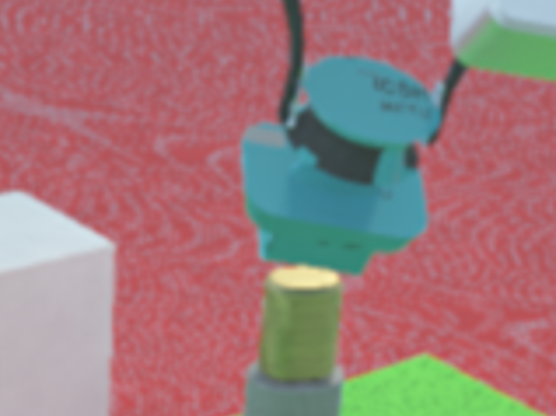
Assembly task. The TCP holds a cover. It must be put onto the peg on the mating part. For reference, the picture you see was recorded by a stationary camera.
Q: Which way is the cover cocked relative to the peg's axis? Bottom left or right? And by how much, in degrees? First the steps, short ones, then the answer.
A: Bottom at (308, 238)
50 mm back along its center line: (362, 120)
If it were straight, that would be at (323, 80)
The difference has a component of 41.9 px right
At about 3.43 px/mm, that's 41.9 / 3.43 = 12.2 mm
Its back end leans asin(12.2 / 50) = 14° that way, so its bottom points left
=> left, 14 deg

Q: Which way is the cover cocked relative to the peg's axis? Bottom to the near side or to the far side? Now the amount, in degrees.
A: far side, 23 deg

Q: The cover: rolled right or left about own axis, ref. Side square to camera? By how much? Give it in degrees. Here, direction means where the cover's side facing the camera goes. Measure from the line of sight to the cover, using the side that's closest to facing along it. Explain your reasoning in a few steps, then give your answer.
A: Across its bottom, its midline runs from (257, 229) to (359, 246)
Square to the camera, that would run from (259, 215) to (358, 260)
So it's rolled about 22° right
=> right, 22 deg

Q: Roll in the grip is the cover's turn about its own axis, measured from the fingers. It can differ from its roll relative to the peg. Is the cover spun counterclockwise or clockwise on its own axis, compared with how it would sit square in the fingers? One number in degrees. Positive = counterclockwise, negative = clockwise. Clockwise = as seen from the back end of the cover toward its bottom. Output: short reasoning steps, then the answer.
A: Across its bottom, its midline runs from (257, 229) to (359, 246)
Square in the fingers, that would run from (257, 229) to (359, 246)
So it's rolled about 0°
=> 0
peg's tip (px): (304, 277)
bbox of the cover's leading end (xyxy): [254, 198, 363, 278]
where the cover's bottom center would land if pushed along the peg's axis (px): (305, 279)
